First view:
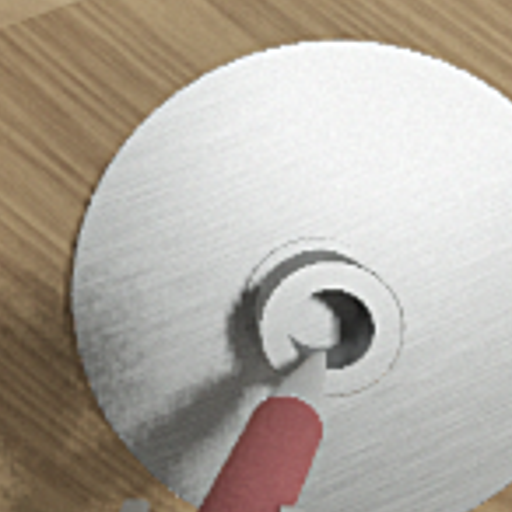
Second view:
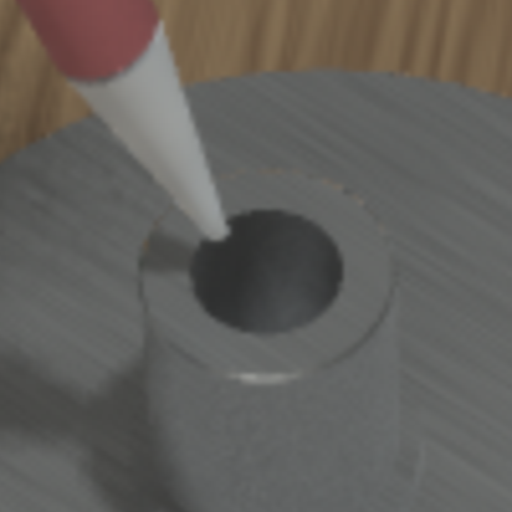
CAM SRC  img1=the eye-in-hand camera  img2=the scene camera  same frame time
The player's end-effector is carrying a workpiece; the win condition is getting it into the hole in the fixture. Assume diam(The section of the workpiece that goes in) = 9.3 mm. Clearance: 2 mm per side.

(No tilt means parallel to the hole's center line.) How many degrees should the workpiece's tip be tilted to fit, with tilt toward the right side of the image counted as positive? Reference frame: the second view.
-19°
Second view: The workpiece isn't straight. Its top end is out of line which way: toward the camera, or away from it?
away
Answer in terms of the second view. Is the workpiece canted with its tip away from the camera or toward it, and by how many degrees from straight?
Tip toward the camera, 7°
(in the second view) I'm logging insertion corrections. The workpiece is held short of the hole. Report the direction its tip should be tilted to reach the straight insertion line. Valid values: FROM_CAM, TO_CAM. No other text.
FROM_CAM
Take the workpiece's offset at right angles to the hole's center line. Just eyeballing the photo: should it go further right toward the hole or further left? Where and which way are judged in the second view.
It should go further right.
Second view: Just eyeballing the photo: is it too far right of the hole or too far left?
It's too far left.
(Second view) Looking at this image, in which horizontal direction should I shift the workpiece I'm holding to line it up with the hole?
To the right.
